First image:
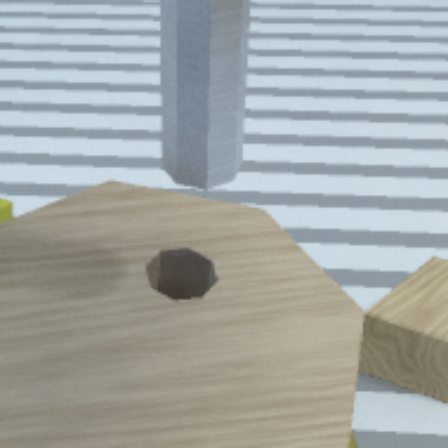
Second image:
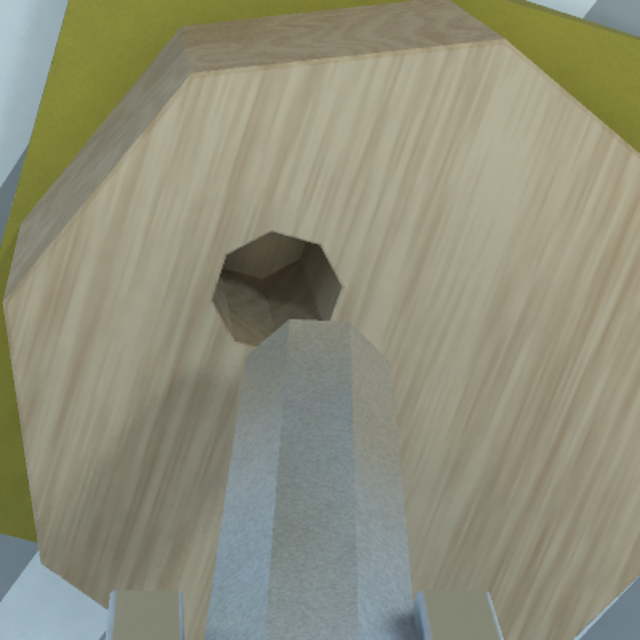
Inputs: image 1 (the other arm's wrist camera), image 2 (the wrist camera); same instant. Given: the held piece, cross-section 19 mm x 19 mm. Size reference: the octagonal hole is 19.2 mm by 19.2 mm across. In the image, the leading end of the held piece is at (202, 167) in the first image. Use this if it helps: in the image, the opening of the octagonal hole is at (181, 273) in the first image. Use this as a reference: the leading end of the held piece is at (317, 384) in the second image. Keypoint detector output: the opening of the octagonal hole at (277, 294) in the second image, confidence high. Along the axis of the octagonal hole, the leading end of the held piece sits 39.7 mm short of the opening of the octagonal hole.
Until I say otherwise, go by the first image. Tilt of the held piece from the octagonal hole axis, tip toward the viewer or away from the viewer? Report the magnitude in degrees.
Toward, 6°
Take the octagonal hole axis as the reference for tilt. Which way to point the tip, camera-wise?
Away from the camera.
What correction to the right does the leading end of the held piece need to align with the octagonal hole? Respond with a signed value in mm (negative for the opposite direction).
-2
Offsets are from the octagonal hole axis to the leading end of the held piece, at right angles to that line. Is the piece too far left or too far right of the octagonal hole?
right
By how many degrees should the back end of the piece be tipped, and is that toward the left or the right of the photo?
5°, toward the right.
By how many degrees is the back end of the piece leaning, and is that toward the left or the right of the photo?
5°, toward the left.
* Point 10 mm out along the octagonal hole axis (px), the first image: (184, 248)
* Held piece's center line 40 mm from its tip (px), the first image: (205, 20)
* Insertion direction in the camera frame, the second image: [0.00, -0.31, 0.95]
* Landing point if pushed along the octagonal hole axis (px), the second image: (285, 285)
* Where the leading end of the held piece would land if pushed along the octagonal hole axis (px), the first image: (188, 274)
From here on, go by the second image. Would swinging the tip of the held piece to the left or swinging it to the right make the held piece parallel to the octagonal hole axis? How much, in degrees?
Left, 8°
